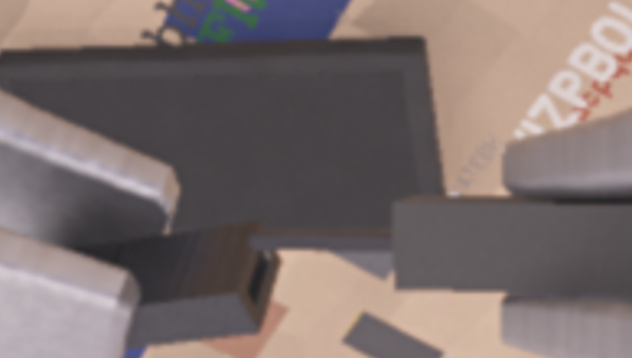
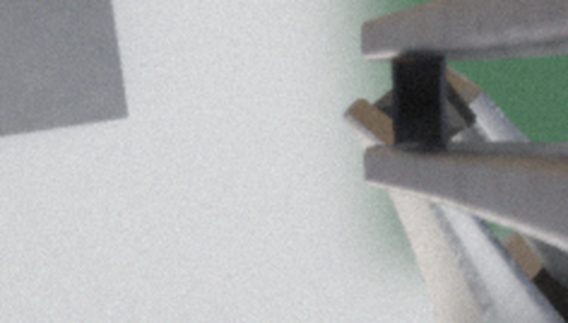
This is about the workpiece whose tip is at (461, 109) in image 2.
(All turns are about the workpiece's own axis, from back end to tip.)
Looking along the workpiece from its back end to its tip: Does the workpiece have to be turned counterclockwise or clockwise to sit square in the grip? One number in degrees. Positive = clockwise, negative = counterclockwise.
6.5
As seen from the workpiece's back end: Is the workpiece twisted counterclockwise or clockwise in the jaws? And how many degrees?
6.5° counterclockwise
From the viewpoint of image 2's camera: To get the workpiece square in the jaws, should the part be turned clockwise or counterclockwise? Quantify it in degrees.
6.5° counterclockwise
